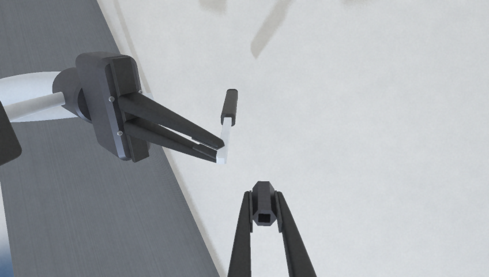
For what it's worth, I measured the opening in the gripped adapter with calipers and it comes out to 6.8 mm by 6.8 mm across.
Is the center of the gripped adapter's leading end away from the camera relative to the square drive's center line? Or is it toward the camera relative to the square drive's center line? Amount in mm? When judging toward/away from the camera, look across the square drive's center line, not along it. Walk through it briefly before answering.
Leading end at (263, 188), square drive at (221, 160)
Gap along the axis ≈ 7.2 mm
Pushed straight on, it lands at (262, 181)
Its miss has a component of 19.9 px away from the camera
Scale that way ≈ 1.28 px/mm
Offset = 19.9 / 1.28 = 15.5 mm
Final answer: Away, 15.5 mm
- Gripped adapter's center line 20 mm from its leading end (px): (264, 211)
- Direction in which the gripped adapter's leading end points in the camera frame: [0.06, -0.47, 0.88]
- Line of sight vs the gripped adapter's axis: 40°
